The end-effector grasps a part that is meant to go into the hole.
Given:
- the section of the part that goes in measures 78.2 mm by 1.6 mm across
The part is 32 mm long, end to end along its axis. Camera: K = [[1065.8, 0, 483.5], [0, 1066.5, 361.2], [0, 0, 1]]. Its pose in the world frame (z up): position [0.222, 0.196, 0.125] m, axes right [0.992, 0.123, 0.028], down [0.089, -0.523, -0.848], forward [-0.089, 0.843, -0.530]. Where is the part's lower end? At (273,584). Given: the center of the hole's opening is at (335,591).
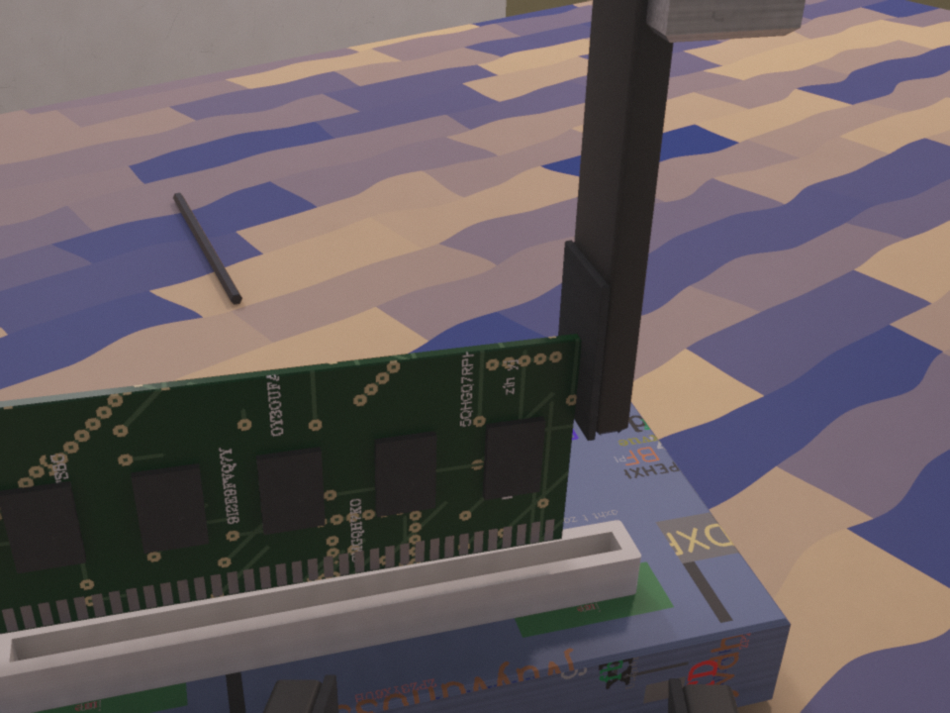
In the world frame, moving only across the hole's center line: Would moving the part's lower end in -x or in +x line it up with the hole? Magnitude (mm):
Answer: +x, 7 mm

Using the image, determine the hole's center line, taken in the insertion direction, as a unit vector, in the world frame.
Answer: [0.00, 0.00, -1.00]

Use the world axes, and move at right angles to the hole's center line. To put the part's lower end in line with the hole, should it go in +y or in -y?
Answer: +y

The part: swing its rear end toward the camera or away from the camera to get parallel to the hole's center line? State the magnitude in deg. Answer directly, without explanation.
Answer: Toward, 0.1°

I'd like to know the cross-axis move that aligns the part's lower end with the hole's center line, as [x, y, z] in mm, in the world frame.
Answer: [7.0, 4.0, 0.0]

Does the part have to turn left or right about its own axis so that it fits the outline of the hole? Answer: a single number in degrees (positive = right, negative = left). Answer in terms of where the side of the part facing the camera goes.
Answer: 0.0

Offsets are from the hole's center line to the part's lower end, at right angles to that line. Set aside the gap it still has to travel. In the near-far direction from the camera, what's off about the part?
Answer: It's too near the camera.

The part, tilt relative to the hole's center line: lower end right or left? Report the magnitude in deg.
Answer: Left, 0.6°
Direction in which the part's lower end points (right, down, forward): [-0.04, 0.85, 0.53]
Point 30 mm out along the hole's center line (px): (323,404)
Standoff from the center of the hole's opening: 4 mm
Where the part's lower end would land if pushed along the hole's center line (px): (275,607)
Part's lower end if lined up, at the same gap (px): (334,569)
